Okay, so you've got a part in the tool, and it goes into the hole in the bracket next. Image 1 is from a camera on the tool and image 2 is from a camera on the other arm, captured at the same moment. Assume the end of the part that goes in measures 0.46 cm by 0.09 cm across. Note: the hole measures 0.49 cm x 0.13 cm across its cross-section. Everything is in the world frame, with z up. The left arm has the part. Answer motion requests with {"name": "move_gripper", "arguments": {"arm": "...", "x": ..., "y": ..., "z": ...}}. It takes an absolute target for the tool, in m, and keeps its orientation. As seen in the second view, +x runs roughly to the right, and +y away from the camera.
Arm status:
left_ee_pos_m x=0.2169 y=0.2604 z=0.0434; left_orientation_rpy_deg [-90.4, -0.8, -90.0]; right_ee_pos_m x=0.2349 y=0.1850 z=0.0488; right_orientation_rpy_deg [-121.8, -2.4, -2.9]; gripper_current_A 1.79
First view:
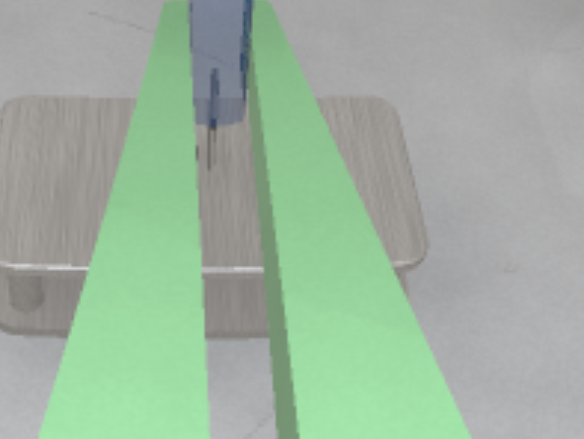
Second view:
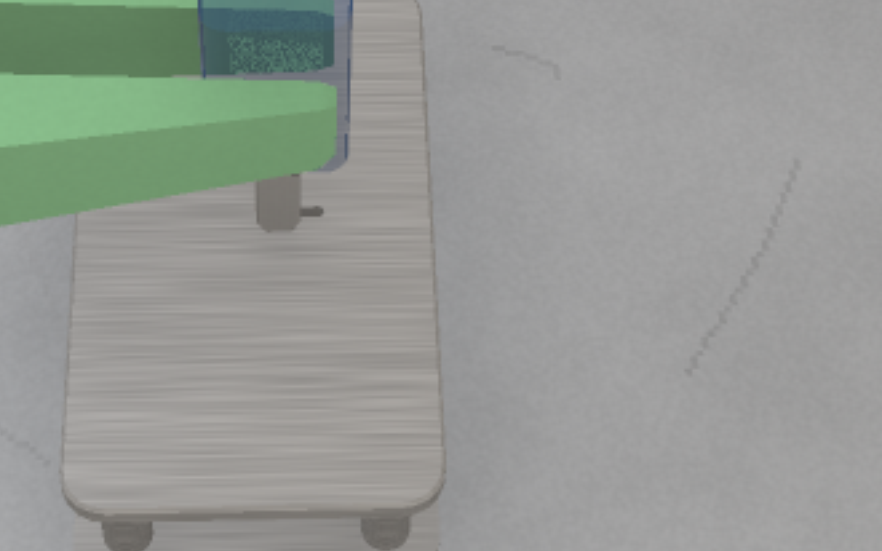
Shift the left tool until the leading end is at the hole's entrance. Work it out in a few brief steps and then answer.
Now at x=0.2169 y=0.2604 z=0.0434
Move by x=0.0023 y=0.0023 z=-0.0002
x: 0.2169 + 0.0023 = 0.2192
y: 0.2604 + 0.0023 = 0.2627
z: 0.0434 - 0.0002 = 0.0432
So: {"name": "move_gripper", "arguments": {"arm": "left", "x": 0.2192, "y": 0.2627, "z": 0.0432}}

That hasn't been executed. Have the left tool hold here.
{"name": "move_gripper", "arguments": {"arm": "left", "x": 0.2169, "y": 0.2604, "z": 0.0434}}
